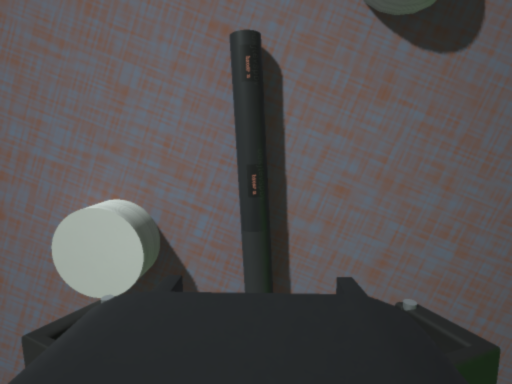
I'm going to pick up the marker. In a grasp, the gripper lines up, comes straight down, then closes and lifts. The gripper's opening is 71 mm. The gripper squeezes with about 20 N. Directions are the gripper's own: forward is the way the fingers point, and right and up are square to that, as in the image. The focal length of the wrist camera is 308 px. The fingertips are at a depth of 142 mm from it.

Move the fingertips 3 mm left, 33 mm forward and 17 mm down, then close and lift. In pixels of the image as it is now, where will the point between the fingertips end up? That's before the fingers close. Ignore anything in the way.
[256, 288]

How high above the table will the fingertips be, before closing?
6 mm

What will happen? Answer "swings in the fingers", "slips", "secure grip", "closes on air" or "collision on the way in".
secure grip

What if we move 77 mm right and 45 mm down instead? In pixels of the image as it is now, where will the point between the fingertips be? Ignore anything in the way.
[422, 378]

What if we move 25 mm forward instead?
[260, 265]

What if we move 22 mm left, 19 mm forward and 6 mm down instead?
[219, 279]
